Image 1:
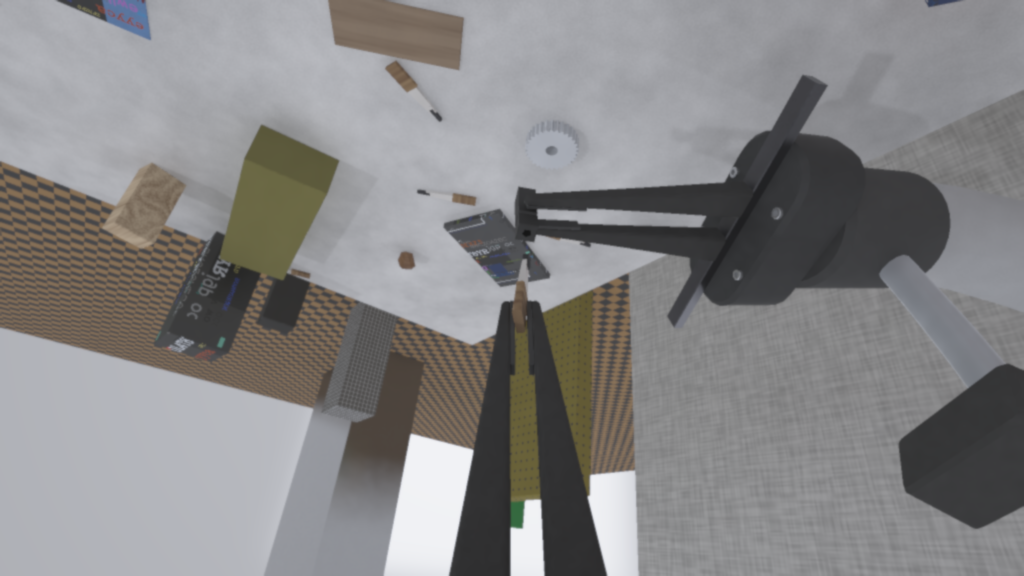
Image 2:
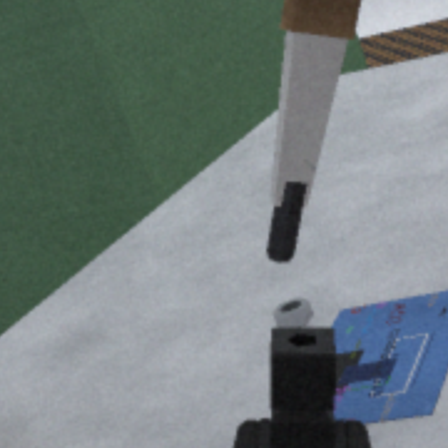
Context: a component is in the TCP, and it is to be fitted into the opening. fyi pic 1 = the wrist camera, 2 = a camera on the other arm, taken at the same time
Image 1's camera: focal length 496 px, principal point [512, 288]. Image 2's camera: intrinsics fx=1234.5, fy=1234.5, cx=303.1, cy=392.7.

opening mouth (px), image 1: [526, 233]

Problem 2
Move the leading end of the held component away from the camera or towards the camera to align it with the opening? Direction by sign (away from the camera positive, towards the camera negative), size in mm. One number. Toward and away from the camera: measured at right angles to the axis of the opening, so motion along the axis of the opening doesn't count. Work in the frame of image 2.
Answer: +0.2
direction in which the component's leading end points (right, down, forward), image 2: [-0.17, 0.91, 0.38]

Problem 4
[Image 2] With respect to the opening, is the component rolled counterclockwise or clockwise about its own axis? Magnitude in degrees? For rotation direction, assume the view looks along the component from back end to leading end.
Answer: 21.6° counterclockwise
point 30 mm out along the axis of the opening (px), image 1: [529, 284]
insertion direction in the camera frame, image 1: [0.00, -0.66, 0.75]
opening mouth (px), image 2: [302, 339]
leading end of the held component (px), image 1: [526, 256]

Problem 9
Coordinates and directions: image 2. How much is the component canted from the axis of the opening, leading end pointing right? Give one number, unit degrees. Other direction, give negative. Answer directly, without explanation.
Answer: -9.4

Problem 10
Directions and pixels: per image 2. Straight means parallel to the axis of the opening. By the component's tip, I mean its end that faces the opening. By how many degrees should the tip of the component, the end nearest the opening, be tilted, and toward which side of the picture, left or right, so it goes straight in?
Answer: 9.4° to the right
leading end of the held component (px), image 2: [278, 260]
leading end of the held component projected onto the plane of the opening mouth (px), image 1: [525, 239]
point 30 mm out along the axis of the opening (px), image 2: [305, 94]
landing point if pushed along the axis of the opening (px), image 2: [279, 340]

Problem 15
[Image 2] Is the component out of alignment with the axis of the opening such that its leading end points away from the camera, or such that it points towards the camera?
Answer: towards

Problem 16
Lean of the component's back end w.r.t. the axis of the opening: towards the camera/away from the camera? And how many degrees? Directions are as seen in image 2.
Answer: 6.7° away
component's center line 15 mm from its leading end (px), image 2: [300, 132]
